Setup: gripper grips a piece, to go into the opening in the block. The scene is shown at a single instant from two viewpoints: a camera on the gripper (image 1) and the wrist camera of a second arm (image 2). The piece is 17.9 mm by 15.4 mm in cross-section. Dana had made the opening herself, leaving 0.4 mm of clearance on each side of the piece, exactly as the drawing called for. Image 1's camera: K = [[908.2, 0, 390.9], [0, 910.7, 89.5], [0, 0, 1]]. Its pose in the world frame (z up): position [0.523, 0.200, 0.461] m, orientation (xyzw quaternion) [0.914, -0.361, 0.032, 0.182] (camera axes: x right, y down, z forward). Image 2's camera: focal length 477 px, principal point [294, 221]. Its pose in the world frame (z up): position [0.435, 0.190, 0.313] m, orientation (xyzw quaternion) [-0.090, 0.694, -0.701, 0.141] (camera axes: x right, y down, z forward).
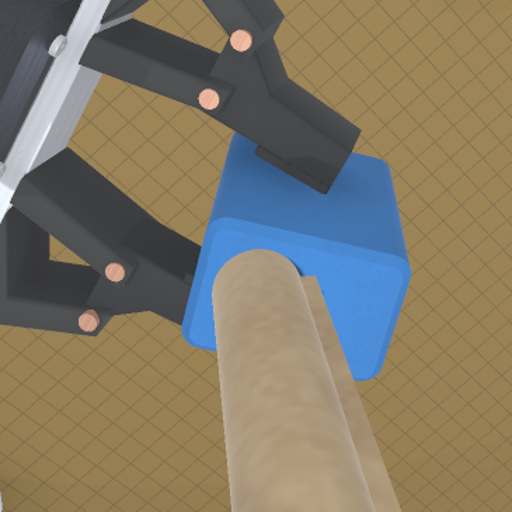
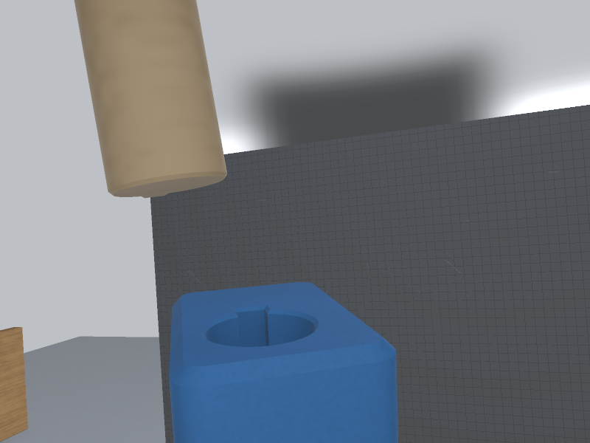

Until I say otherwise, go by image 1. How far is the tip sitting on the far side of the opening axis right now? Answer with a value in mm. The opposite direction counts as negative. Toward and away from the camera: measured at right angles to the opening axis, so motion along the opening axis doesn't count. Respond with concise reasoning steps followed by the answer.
Image 1: tip at [257, 290], opening at [265, 292]
Image 2: tip at [170, 187], opening at [260, 325]
Let g be the gap along the axis, d the offset away from image 1's camera, and s the offset to the right in image 1
s ≈ -1.7 mm
In image 1 it looks -0.2 mm out along the axis: 0.48 g + 0.88 d + 0.01 s = -0.2
In image 2 it looks 18.7 mm out along the axis: 0.95 g + 0.09 d + 0.29 s = 18.7
Solving: g = 21.3 mm, d = -11.8 mm
Final answer: -11.8

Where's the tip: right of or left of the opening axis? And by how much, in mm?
Left, 1.7 mm

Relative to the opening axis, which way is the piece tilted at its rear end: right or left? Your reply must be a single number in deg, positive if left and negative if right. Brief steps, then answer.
Tip at [257, 290]
50 mm back along its center line: [292, 463]
If it were straight, that would be at [229, 493]
The difference has a component of 58.5 px right
At about 8.3 px/mm, that's 58.5 / 8.3 = 7.0 mm
Its rear end leans asin(7.0 / 50) = 8° that way, so its tip points left
Final answer: -8

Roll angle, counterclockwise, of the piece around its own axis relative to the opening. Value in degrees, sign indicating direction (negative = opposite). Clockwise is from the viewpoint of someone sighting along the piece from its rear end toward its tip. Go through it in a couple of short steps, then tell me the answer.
Across its tip, its midline runs from [207, 294] to [305, 285]
Matched to the opening, that would run from [208, 282] to [303, 297]
So it's rolled about 15° counterclockwise
Final answer: 15

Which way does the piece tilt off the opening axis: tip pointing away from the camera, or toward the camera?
Away
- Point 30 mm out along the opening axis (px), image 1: [255, 380]
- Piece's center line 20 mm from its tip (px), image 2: [143, 38]
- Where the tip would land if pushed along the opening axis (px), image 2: [180, 342]
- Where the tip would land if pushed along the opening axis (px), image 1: [264, 236]
